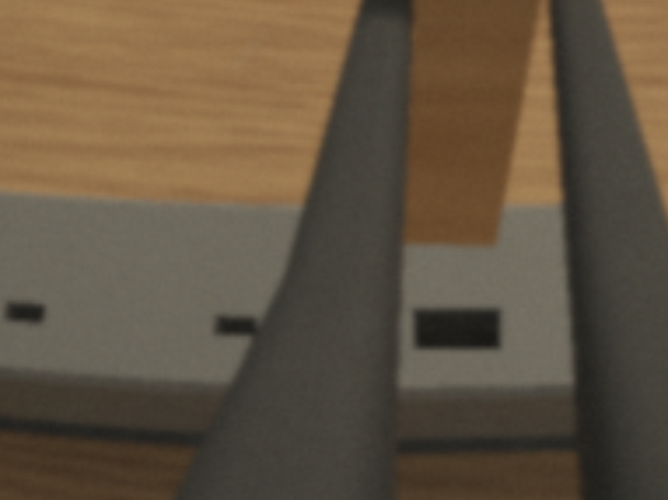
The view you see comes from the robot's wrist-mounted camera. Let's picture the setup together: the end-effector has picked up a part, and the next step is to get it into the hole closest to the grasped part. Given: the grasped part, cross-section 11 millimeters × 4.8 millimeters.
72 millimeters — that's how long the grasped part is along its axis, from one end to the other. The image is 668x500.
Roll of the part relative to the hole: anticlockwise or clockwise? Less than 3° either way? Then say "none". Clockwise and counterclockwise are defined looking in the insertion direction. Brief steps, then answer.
Across its leading end, its midline runs from x=405, y=227 to x=492, y=229
Matched to the hole, that would run from x=405, y=227 to x=492, y=229
So it's rolled about 0°
Answer: none
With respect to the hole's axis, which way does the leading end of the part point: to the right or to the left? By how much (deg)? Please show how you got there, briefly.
Leading end at x=448, y=228
30 mm back along its center line: x=463, y=108
If it were straight, that would be at x=441, y=114
The difference has a component of 21.9 px to the right
At about 9.86 px/mm, that's 21.9 / 9.86 = 2.2 mm
Its rear end leans asin(2.2 / 30) = 4° that way, so its leading end points to the left
Answer: left, 4°
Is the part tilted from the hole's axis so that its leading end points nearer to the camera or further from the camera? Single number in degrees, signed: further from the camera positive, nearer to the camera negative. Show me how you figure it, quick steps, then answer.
If it were straight, the part would be seen about 23° from end-on
It's seen about 25° from end-on
Its rear end leans 25 - 23 = 2° further from the camera, so its leading end points nearer to the camera
Answer: -2
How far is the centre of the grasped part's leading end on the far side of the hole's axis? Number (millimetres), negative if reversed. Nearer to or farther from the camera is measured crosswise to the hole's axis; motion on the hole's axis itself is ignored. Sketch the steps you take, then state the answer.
Leading end at x=448, y=228, hole at x=456, y=329
Gap along the axis ≈ 42.0 mm
Pushed straight in, it lands at x=456, y=339
Its miss has a component of 10.8 px nearer to the camera
Scale that way ≈ 6.34 px/mm
Offset = 10.8 / 6.34 = 1.7 mm
Answer: -1.7
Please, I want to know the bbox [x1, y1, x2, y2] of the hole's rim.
[412, 308, 501, 349]
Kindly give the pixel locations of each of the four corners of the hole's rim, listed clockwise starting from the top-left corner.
x=412, y=309, x=499, y=308, x=501, y=348, x=412, y=349
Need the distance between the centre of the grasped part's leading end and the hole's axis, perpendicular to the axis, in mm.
1.7 mm
